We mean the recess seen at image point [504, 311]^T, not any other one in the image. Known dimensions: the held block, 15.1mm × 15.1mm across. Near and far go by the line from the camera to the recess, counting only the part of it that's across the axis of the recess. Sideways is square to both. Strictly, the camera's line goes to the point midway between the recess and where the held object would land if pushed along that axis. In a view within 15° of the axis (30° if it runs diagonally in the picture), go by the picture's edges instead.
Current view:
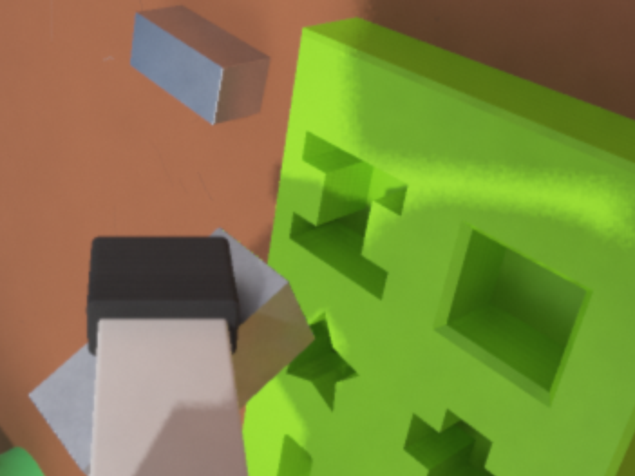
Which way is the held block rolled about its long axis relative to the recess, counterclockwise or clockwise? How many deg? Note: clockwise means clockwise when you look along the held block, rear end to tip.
Clockwise, 1 deg
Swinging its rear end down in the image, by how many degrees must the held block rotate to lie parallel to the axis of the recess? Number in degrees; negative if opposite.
-17
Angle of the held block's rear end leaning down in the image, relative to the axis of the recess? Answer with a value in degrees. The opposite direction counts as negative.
17
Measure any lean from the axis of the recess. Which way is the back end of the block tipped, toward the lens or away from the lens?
Away from the lens
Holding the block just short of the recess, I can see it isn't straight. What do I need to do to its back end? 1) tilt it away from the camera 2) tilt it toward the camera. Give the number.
2
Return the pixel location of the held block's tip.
[267, 282]
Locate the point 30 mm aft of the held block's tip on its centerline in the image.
[112, 423]
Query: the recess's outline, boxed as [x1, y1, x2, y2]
[440, 231, 581, 395]
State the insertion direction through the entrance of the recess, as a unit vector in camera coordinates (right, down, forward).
[0.82, -0.22, 0.52]
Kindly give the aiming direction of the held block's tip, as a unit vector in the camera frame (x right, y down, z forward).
[0.75, -0.63, 0.19]
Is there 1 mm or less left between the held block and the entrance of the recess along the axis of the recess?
No
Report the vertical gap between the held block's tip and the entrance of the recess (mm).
44.1 mm
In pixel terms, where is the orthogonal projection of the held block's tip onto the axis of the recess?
[319, 409]
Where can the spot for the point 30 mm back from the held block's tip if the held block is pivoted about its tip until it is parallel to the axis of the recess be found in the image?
[93, 351]
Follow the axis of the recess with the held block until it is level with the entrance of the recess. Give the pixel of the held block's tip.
[456, 207]
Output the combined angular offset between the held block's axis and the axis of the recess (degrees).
31 deg
